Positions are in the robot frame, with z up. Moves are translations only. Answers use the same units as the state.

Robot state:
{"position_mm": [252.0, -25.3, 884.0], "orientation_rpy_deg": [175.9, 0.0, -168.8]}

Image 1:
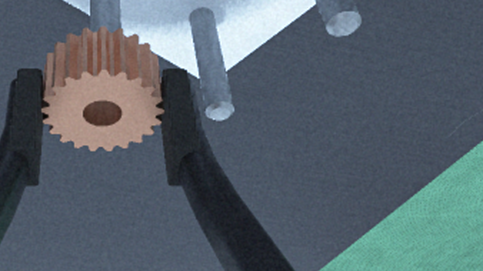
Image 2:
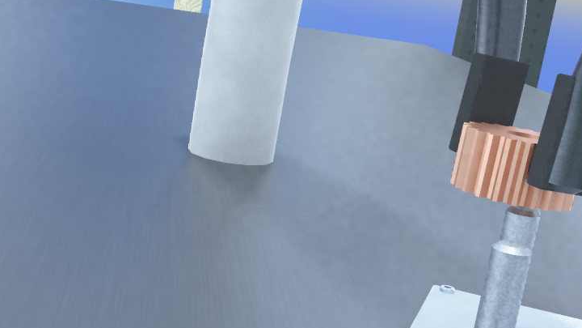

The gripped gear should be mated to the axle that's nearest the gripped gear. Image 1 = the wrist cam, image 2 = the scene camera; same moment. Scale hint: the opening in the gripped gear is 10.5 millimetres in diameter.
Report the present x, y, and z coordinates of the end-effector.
[252.0, -25.3, 884.0]
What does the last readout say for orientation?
[175.9, 0.0, -168.8]
